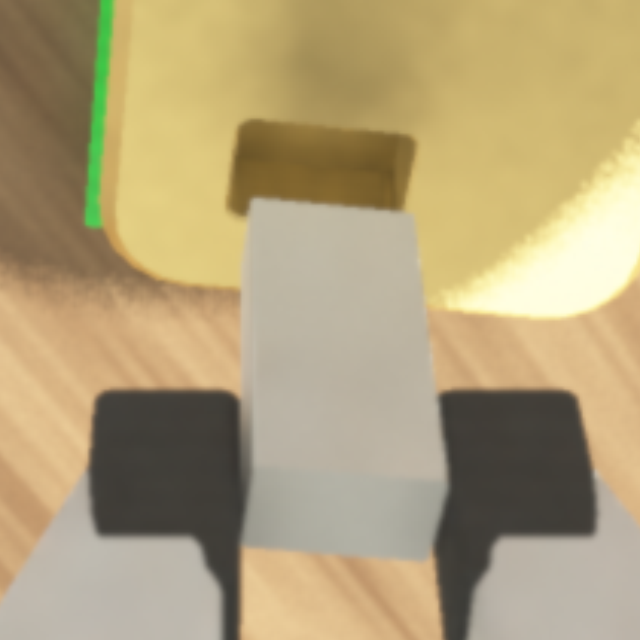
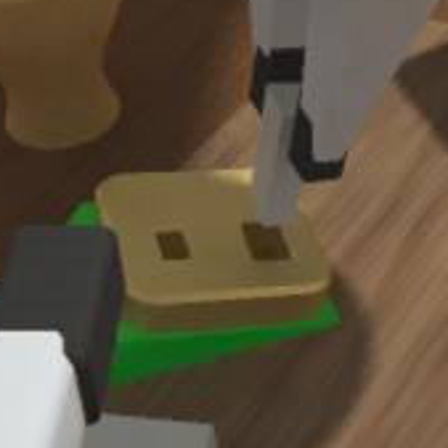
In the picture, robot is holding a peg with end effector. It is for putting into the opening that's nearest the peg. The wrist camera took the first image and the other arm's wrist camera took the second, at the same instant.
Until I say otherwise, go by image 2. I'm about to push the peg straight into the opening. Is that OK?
Yes. It's lined up and straight, so push it straight in.
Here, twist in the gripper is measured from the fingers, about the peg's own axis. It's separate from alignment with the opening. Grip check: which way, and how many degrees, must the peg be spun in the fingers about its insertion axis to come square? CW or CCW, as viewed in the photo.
CCW 7°
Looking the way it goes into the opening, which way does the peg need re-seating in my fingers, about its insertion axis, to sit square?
Counterclockwise
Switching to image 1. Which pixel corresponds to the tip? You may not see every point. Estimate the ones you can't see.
(326, 245)
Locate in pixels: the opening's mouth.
(321, 178)
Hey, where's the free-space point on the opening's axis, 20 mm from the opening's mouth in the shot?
(331, 344)
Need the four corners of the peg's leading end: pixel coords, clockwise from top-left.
(250, 197), (415, 213), (398, 291), (239, 276)
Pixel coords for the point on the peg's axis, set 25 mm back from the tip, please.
(341, 482)
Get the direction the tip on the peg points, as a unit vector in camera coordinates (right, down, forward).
[0.00, -0.68, 0.73]
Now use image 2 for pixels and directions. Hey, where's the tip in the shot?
(271, 208)
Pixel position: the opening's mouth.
(266, 239)
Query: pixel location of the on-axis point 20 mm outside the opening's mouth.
(279, 166)
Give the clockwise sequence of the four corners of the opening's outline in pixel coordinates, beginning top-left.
(239, 221), (277, 219), (293, 258), (254, 260)
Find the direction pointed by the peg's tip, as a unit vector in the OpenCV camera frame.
[-0.19, 0.75, 0.63]
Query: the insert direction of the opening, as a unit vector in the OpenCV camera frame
[-0.19, 0.75, 0.63]
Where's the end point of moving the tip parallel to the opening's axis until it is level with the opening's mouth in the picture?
(265, 239)
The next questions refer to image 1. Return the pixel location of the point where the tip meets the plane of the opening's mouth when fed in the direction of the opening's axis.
(321, 177)
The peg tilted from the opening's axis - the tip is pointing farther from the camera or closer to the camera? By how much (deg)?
0°
